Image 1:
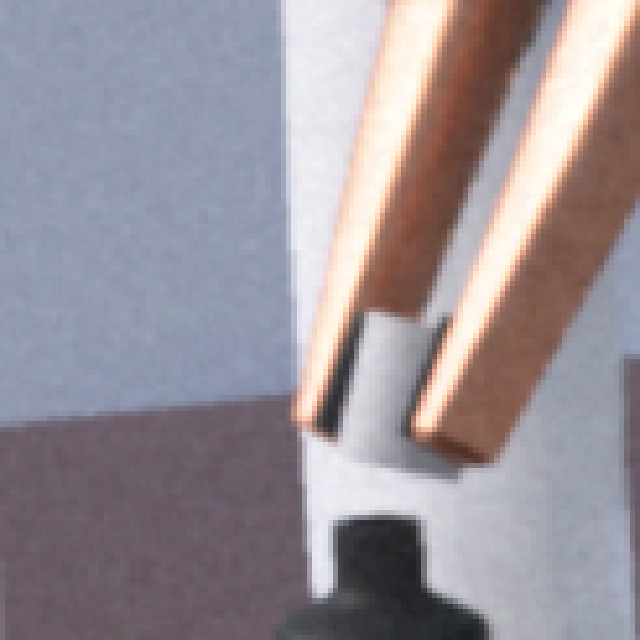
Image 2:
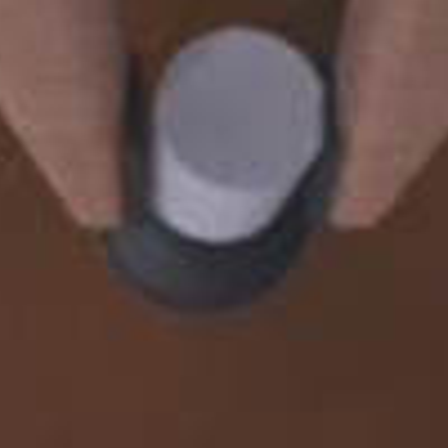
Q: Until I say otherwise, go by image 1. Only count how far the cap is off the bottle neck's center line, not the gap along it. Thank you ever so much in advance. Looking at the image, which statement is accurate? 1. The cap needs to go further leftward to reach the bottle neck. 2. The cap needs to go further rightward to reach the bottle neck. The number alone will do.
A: 1

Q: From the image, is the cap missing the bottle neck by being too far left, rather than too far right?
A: No

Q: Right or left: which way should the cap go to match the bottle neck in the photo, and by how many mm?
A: Left, 3.3 mm

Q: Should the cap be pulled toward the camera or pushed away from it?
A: pulled

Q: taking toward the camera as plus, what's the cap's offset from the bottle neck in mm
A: -3.1 mm

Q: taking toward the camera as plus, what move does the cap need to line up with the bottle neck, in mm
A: +3.1 mm

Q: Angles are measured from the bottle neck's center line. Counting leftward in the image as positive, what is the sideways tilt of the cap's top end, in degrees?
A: -15°

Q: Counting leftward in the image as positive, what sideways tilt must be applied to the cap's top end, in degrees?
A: 15°

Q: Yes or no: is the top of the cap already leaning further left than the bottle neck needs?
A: no

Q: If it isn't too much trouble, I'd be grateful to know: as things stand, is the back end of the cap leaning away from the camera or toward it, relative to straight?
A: Away
